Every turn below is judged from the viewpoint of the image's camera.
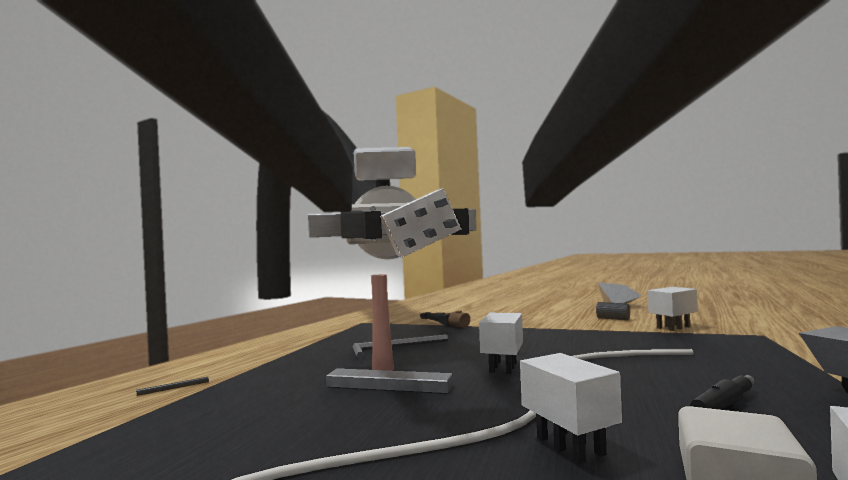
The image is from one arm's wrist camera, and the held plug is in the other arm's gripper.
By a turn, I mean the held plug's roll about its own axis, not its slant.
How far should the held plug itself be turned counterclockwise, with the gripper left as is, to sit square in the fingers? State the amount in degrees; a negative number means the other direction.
-22.5
